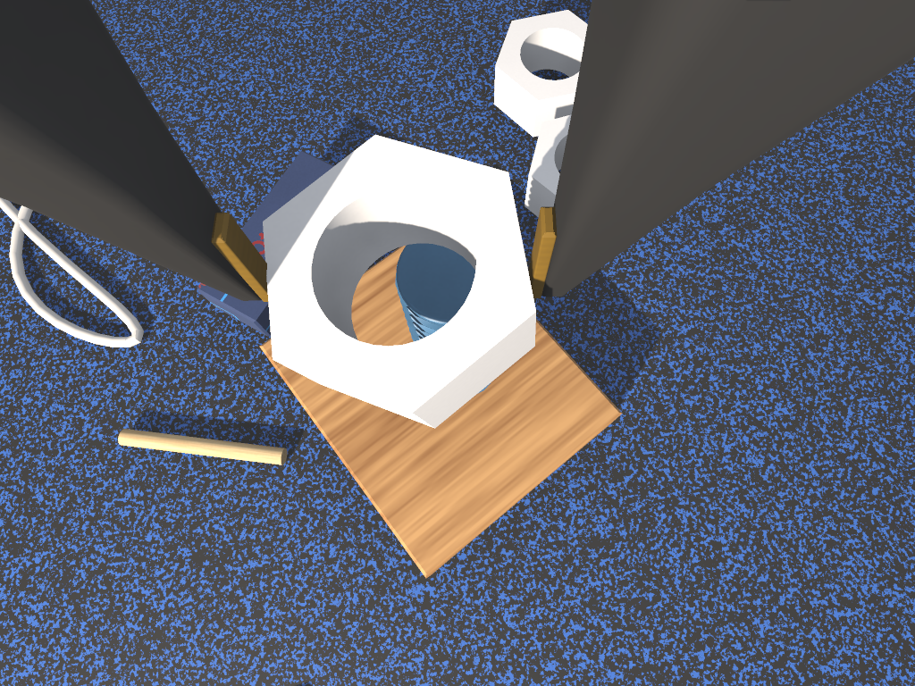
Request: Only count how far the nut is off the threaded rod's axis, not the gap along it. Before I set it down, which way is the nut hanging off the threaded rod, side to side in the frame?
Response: Left

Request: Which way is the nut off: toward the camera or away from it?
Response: Toward the camera, 11.7 mm.

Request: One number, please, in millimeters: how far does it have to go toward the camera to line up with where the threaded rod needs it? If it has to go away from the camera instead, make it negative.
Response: -11.7 mm

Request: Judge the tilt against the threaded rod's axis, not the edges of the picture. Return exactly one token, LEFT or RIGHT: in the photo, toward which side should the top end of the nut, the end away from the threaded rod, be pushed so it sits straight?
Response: RIGHT

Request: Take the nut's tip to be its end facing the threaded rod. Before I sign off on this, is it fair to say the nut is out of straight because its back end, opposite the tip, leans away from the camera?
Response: No
